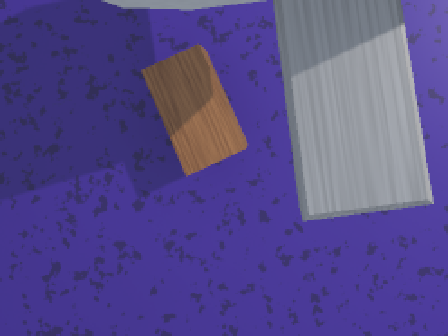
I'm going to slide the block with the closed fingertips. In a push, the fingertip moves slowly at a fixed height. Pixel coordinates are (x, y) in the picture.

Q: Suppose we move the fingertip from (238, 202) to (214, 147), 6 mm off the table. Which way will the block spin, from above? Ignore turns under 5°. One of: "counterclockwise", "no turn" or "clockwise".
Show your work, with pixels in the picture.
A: In the picture, it goes mostly up.
The center of mass is at (196, 109).
The push's line passes through the center of mass.
Pushing up, through the center of mass, slides it with almost no turn.
Answer: no turn
